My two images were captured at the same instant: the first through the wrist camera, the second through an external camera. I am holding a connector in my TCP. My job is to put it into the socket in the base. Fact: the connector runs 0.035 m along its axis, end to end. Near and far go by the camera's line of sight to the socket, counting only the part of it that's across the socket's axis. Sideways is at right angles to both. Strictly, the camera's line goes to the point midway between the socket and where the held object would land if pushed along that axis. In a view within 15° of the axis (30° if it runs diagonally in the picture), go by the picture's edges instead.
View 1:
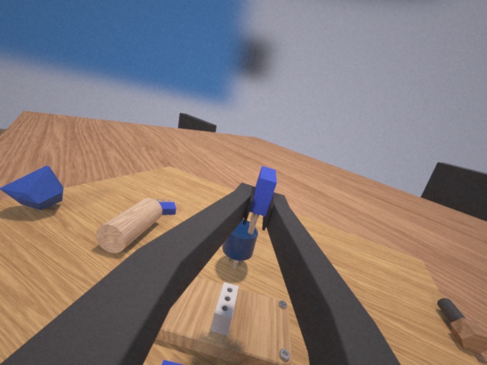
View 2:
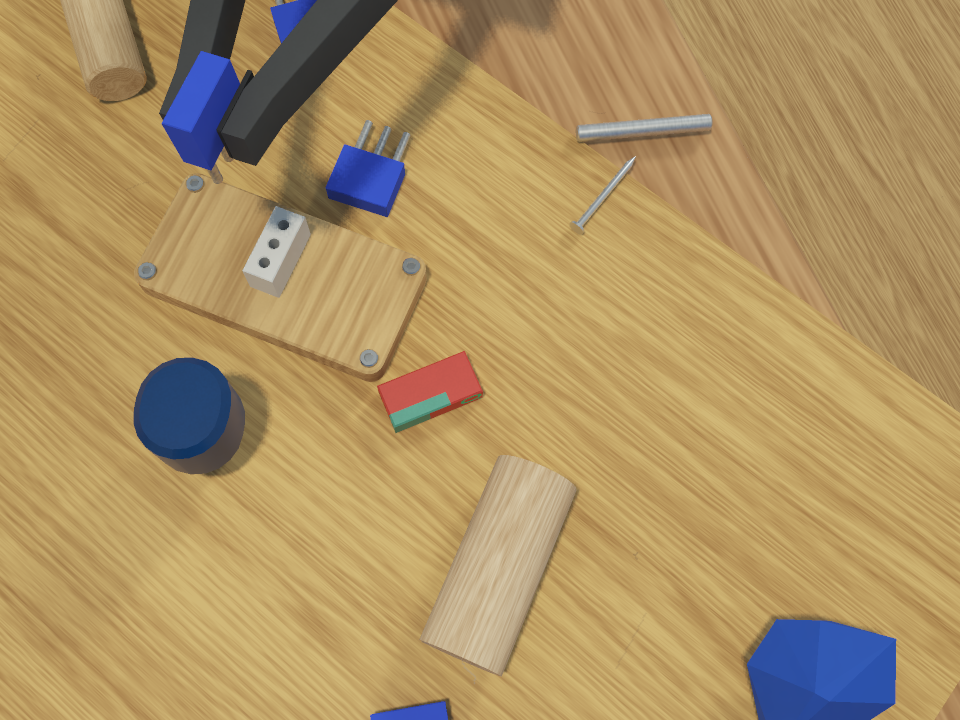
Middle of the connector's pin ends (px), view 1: (251, 225)
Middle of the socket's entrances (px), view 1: (227, 298)
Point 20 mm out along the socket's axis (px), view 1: (233, 275)
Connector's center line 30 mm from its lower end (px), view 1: (266, 181)
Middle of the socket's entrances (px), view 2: (273, 243)
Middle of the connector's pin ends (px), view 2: (229, 157)
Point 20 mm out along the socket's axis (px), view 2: (263, 218)
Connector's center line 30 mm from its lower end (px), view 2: (200, 101)
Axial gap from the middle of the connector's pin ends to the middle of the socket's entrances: 59.3 mm
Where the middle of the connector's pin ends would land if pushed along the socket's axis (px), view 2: (263, 239)
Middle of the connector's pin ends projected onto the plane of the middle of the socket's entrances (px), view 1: (233, 299)
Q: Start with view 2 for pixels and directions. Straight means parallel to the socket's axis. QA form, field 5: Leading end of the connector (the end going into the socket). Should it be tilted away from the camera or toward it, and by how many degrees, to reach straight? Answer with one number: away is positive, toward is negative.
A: 3°
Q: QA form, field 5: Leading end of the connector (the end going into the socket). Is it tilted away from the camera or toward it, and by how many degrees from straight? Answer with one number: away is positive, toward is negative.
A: -3°
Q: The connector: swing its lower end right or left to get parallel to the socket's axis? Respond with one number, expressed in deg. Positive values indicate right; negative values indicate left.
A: -2
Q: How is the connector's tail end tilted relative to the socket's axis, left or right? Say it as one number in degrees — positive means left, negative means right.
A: 2
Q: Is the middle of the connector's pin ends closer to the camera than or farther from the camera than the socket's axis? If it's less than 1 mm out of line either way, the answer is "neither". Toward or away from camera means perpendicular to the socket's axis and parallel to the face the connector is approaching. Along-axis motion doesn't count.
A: Farther
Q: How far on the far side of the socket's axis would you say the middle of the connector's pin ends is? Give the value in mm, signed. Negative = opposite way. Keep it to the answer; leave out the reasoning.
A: 2.9
